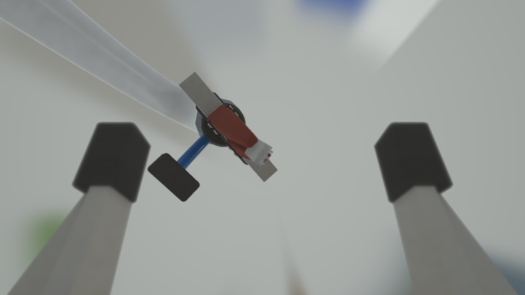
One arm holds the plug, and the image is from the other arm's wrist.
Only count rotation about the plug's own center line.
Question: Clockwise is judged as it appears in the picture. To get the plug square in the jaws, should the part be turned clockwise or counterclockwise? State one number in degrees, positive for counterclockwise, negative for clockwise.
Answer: -17.4
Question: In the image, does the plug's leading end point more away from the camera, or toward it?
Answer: toward
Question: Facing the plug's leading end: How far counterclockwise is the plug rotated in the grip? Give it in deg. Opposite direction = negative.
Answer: +17.4
